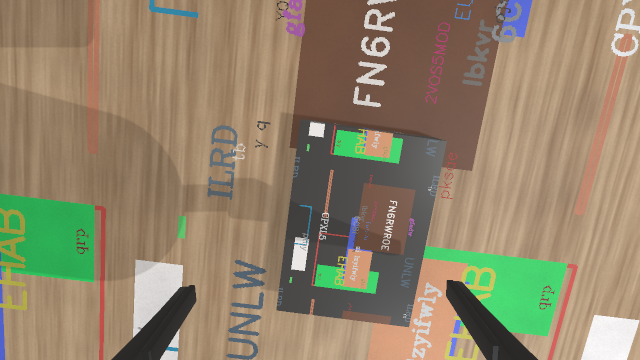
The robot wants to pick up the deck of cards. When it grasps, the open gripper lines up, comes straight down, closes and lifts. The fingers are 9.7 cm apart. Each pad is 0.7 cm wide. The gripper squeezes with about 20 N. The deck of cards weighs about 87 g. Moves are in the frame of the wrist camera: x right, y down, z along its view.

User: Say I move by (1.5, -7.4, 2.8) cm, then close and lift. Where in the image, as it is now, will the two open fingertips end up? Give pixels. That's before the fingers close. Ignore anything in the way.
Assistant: (248, 115) and (458, 110)

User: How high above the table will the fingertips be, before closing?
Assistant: 0.7 cm

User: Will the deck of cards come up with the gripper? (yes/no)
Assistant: no
